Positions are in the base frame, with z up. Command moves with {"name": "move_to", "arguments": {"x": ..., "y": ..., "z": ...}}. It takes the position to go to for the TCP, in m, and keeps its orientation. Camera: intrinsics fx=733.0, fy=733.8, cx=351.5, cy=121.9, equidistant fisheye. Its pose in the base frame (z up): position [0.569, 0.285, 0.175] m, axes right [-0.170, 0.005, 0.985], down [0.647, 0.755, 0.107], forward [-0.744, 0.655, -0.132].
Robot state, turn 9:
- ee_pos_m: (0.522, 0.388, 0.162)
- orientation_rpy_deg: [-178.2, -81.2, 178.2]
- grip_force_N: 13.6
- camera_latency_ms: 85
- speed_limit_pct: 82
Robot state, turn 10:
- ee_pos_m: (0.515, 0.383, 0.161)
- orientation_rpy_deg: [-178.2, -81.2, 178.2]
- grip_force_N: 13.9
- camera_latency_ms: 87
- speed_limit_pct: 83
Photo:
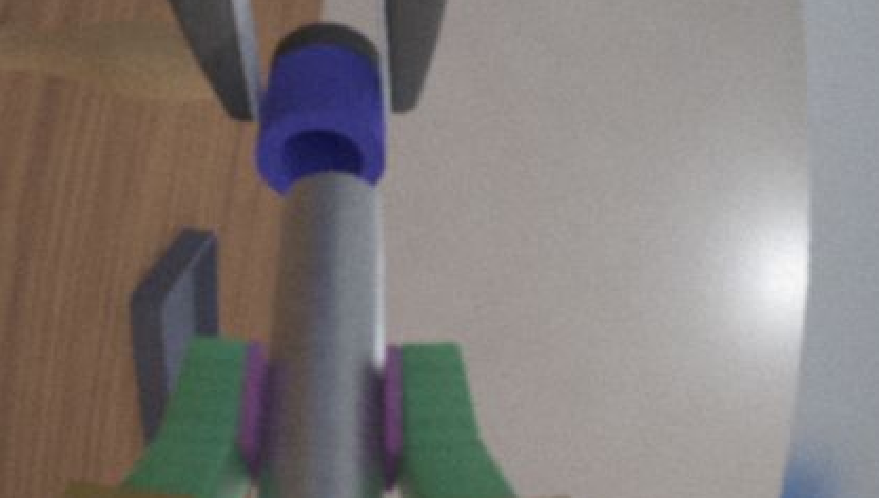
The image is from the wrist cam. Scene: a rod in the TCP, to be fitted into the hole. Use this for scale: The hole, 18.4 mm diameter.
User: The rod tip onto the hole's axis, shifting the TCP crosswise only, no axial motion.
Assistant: {"name": "move_to", "arguments": {"x": 0.516, "y": 0.394, "z": 0.157}}

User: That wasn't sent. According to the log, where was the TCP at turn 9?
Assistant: (0.522, 0.388, 0.162)
